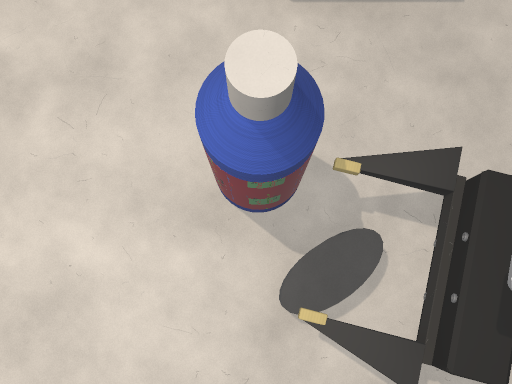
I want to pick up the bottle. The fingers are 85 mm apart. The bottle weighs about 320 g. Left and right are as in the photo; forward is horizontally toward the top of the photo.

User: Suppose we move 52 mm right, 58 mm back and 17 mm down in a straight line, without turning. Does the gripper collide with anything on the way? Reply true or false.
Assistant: false
